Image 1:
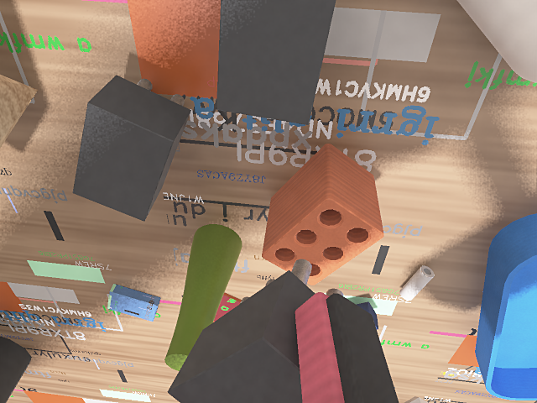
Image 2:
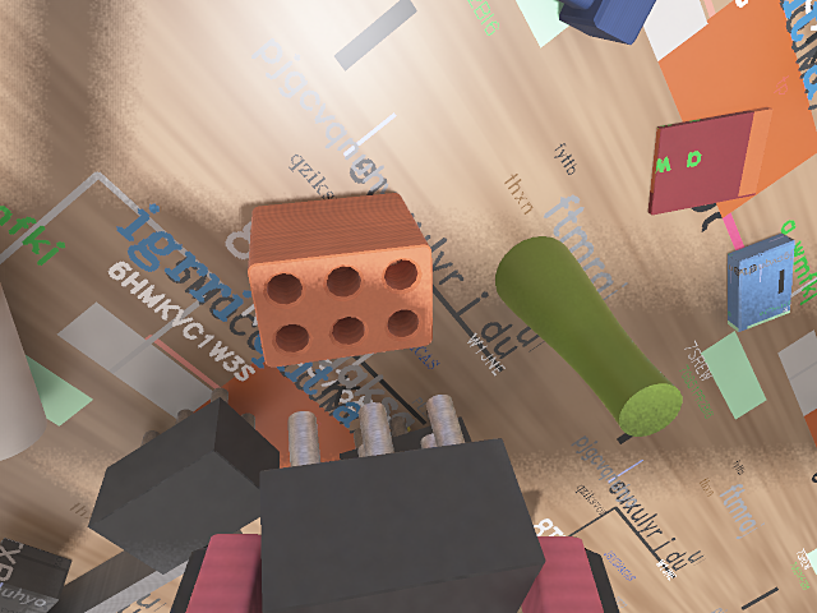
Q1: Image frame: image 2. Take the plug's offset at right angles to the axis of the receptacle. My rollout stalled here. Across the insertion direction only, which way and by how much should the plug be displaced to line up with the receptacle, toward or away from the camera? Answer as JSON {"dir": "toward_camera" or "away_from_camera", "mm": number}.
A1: {"dir": "toward_camera", "mm": 10}

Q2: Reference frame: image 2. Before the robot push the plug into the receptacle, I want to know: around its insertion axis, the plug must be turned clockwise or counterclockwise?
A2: Counterclockwise

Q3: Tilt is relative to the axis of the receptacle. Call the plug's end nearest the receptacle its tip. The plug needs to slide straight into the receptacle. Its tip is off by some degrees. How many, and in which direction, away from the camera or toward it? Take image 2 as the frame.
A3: 14 degrees, toward the camera.
